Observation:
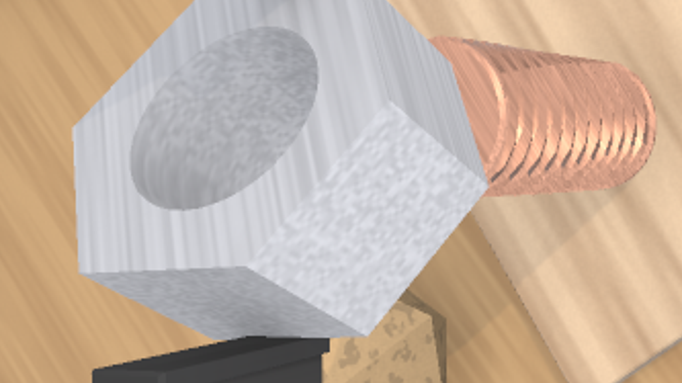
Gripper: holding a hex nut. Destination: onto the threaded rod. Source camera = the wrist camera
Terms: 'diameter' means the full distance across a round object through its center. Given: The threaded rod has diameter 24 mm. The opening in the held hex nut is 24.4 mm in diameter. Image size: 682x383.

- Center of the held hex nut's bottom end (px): [339, 197]
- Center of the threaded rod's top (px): [434, 117]
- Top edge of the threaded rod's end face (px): [434, 41]
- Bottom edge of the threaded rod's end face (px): [434, 192]
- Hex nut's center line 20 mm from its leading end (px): [226, 116]
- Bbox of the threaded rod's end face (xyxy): [372, 41, 499, 192]
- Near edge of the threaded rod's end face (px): [499, 116]
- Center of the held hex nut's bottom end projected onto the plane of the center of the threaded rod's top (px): [436, 192]
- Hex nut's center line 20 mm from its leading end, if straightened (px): [208, 202]
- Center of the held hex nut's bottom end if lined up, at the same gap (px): [337, 112]

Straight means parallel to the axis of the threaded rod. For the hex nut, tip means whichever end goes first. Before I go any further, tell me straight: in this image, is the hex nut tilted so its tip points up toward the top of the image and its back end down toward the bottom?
No

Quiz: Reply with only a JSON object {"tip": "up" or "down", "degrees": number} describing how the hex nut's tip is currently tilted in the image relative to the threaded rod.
{"tip": "down", "degrees": 29}

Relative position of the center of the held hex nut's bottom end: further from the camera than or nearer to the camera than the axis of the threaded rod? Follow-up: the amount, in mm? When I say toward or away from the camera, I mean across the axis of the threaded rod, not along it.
0 mm

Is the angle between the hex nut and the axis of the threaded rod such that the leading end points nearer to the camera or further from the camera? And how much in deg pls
Nearer, 1°
